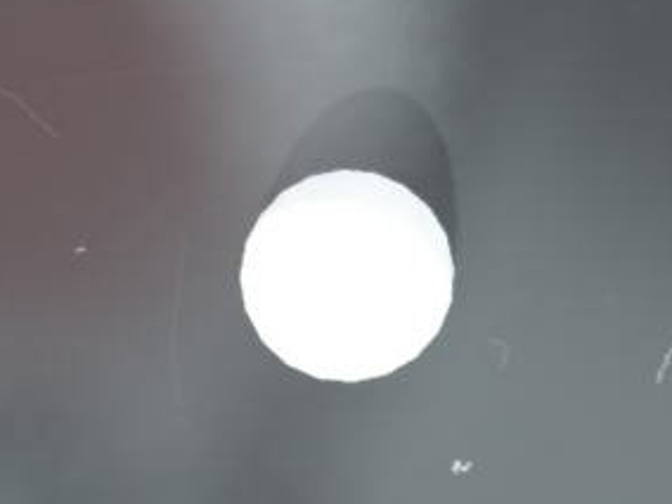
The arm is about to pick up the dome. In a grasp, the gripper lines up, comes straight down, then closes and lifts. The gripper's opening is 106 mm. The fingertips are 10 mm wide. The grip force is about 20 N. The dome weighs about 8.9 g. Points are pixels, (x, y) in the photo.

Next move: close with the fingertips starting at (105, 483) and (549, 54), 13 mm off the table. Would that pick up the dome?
No.
